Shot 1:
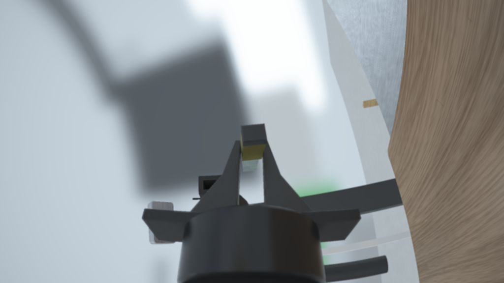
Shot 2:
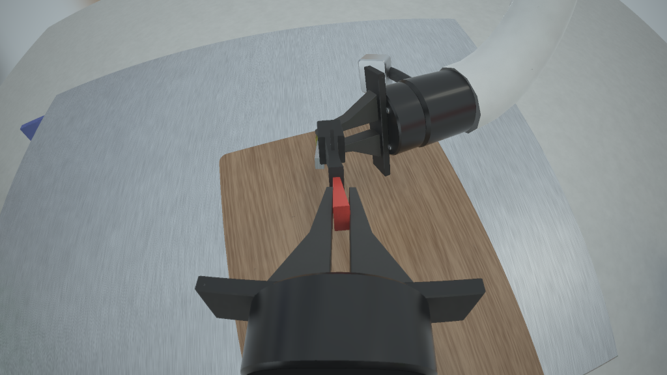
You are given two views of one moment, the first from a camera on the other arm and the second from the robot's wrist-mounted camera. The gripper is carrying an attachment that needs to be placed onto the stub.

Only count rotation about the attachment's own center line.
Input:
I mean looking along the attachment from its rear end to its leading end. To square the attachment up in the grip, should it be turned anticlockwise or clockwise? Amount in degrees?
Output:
Clockwise, 2°

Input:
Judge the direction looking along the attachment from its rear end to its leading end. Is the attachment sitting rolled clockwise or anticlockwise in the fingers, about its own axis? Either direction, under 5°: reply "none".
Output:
none
